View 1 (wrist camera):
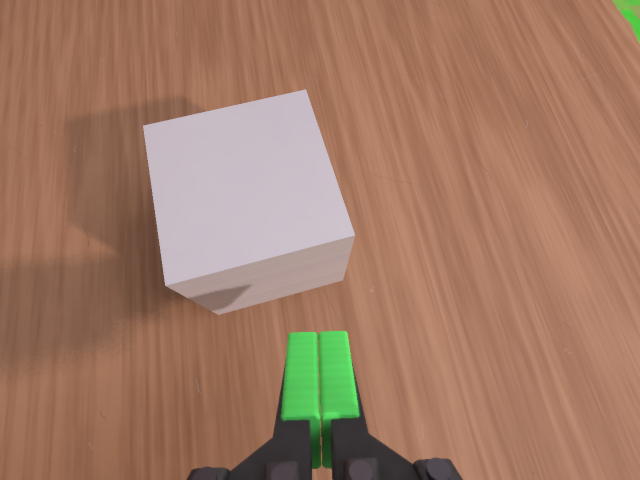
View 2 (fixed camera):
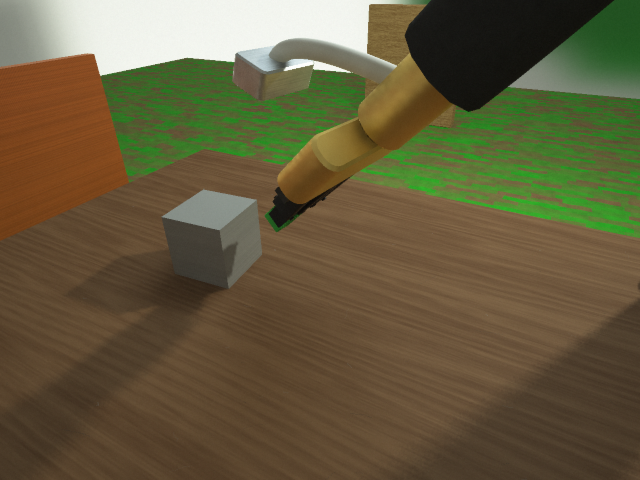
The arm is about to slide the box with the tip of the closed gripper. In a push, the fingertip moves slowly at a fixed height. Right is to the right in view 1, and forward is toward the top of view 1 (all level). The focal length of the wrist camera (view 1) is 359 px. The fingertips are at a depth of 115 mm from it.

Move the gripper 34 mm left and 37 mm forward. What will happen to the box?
It slides, and turns clockwise by about 15° (seen from above).
